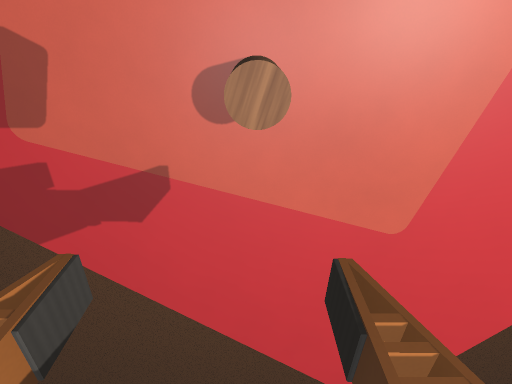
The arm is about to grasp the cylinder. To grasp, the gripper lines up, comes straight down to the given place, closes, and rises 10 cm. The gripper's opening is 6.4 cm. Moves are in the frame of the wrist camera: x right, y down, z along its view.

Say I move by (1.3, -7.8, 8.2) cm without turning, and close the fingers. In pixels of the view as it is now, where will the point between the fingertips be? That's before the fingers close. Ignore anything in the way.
(257, 91)

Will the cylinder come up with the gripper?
Yes
